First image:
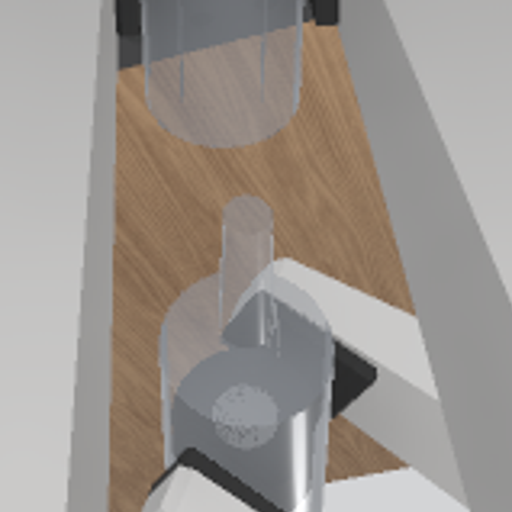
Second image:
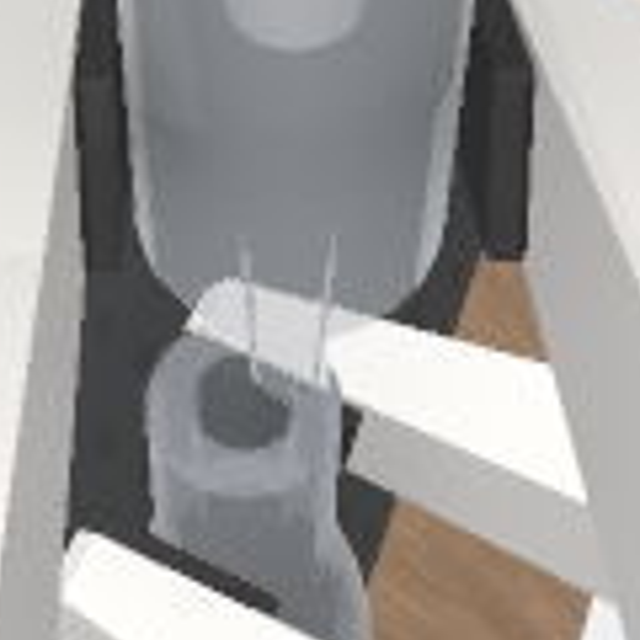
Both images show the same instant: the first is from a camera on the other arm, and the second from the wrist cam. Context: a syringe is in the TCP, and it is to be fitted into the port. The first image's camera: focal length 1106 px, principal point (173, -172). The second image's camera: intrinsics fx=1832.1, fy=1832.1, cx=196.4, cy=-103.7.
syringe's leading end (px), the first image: (247, 214)
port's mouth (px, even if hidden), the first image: (222, 94)
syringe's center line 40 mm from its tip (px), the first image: (244, 478)
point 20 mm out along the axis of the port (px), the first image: (223, 253)
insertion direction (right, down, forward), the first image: [-0.03, -0.87, -0.50]
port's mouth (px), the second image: (244, 400)
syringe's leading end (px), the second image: (285, 366)
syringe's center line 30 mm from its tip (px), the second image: (292, 62)
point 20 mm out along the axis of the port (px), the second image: (243, 236)
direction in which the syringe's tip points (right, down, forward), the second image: [0.02, 0.68, 0.73]
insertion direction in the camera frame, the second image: [0.02, 0.68, 0.73]
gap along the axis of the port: 10.6 mm
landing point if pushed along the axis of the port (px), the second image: (283, 446)
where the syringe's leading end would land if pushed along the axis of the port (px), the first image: (248, 124)
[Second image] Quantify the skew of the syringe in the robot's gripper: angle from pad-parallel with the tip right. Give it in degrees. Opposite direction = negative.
0
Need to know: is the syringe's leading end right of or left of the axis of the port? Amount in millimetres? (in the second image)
right, 2.6 mm
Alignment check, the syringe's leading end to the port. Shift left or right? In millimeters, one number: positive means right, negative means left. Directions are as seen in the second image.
-2.6
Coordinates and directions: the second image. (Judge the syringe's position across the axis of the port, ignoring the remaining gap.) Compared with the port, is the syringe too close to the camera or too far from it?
Too close
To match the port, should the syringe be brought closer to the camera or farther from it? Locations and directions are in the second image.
Farther
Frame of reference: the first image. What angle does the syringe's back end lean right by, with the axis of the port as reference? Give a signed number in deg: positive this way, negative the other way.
0
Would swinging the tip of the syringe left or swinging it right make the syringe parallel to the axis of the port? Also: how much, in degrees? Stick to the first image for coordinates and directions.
0 degrees
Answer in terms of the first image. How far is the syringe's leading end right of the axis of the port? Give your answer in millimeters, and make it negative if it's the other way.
2.2
